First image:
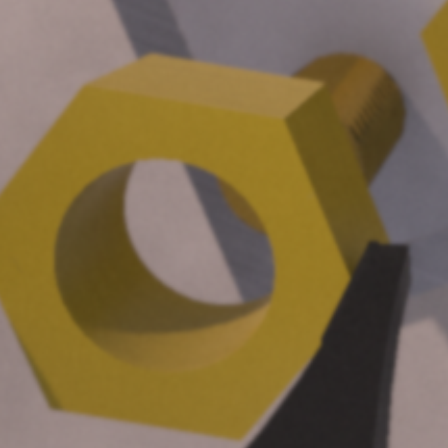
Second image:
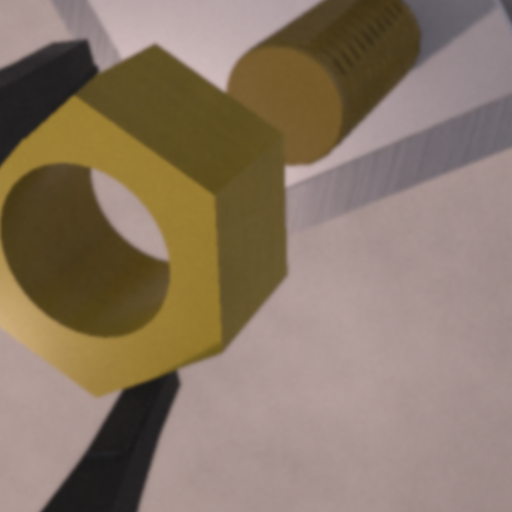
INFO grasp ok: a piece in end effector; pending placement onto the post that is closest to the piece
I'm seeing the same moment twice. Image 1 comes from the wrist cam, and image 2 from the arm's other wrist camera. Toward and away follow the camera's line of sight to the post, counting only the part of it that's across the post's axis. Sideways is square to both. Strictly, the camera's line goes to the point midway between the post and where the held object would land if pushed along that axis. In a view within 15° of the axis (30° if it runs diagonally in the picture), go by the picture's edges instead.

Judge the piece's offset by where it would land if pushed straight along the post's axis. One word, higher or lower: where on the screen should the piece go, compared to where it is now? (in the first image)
lower
